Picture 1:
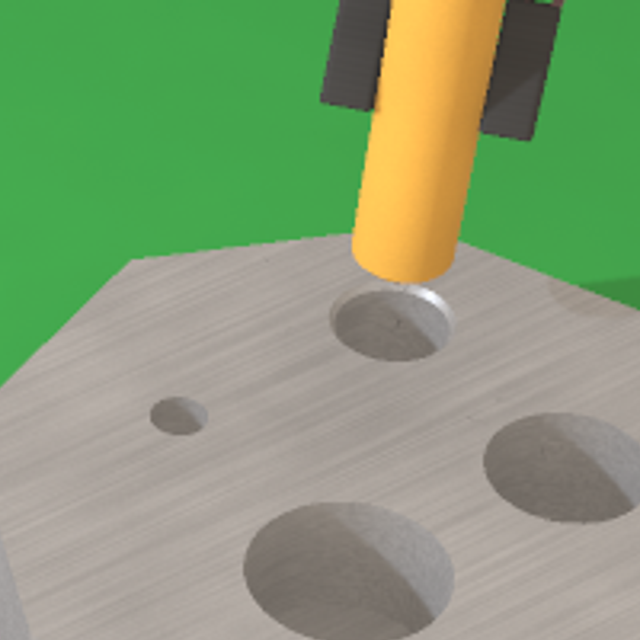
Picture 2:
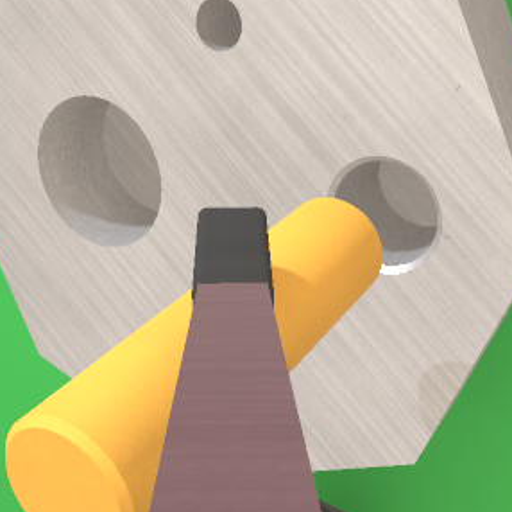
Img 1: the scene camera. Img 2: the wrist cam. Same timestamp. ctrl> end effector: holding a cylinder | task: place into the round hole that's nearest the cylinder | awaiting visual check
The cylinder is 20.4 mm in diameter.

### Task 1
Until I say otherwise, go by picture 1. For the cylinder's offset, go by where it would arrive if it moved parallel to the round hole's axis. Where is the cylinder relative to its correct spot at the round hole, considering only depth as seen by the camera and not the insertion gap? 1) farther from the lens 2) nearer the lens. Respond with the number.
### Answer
2

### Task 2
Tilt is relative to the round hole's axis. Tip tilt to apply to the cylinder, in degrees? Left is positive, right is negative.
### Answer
-2°

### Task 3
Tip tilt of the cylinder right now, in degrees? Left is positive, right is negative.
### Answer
+2°
